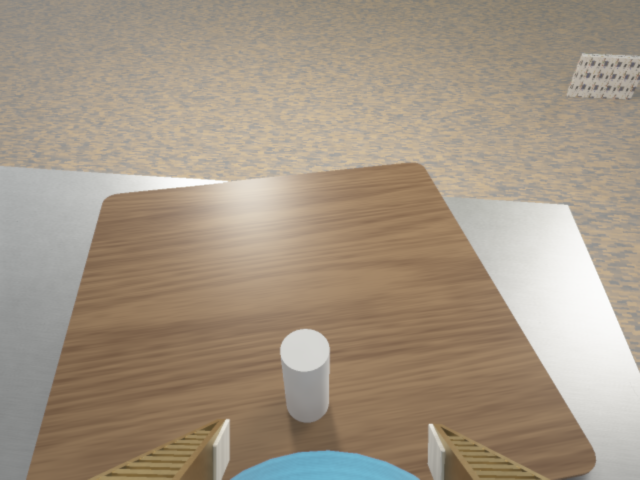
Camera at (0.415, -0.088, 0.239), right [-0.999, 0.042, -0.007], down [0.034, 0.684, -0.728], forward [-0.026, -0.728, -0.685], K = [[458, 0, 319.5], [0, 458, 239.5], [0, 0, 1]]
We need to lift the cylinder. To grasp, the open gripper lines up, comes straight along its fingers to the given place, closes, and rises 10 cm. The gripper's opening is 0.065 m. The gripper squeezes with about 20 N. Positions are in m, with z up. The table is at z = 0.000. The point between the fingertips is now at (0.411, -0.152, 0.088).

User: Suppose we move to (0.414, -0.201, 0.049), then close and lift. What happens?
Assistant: A finger catches its edge, and pushes it aside.

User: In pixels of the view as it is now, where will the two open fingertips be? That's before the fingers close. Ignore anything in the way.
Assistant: (245, 371) and (385, 374)

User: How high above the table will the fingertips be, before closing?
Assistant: 0.049 m

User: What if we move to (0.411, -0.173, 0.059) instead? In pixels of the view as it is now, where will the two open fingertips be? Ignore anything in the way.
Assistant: (245, 419) and (405, 422)

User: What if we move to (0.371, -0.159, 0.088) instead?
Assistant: (348, 413) and (540, 417)

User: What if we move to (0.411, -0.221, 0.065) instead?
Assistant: (251, 314) and (389, 316)

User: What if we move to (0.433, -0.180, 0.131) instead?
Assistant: (149, 291) and (359, 294)

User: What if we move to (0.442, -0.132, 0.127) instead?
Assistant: (67, 459) and (340, 466)

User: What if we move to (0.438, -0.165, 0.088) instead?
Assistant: (156, 404) and (342, 408)
